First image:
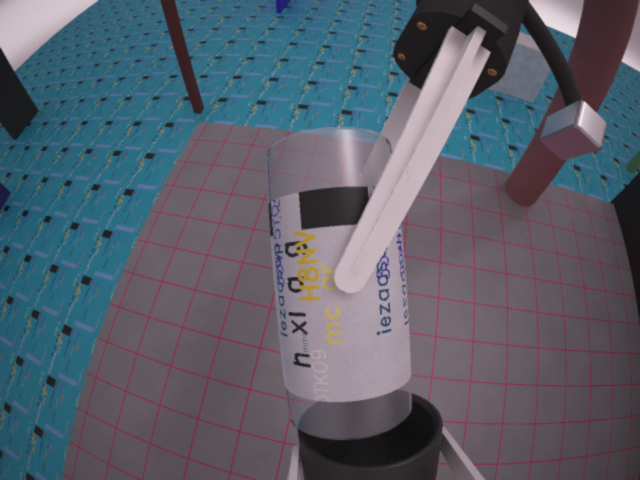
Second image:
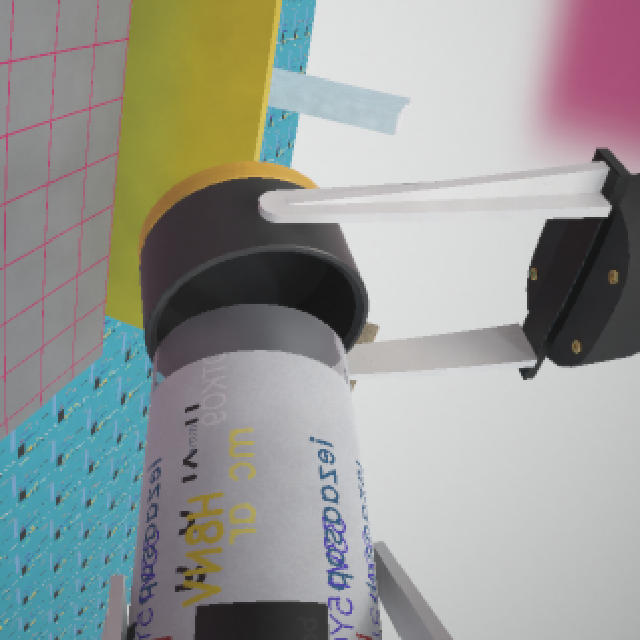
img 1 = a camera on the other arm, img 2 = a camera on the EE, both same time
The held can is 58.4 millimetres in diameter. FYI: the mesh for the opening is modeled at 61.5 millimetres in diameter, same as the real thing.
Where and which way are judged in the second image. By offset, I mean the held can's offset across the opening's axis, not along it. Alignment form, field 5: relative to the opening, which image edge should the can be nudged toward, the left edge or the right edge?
Right edge
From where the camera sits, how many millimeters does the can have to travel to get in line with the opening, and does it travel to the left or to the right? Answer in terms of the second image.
5.1 mm, to the right
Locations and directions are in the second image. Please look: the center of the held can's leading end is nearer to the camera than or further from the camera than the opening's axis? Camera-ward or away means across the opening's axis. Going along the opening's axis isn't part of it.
further
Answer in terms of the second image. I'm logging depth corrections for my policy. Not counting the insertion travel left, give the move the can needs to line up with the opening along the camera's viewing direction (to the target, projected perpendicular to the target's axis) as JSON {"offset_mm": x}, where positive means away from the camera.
{"offset_mm": -8.1}
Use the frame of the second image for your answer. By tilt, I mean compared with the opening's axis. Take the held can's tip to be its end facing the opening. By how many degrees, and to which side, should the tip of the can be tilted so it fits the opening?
8° to the left
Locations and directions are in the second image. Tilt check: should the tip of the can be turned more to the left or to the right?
left
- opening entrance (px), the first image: (370,421)
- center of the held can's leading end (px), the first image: (349,411)
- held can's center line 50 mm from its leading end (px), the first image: (342,310)
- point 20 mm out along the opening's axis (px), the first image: (369,386)
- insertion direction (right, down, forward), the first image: [0.07, 1.00, 0.07]
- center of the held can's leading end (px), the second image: (249,365)
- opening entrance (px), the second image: (259,332)
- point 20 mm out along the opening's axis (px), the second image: (271,384)
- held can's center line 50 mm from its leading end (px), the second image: (253,511)
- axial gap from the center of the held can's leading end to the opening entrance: 5.1 mm
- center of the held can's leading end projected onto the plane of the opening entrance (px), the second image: (246,352)
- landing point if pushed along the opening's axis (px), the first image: (350,420)
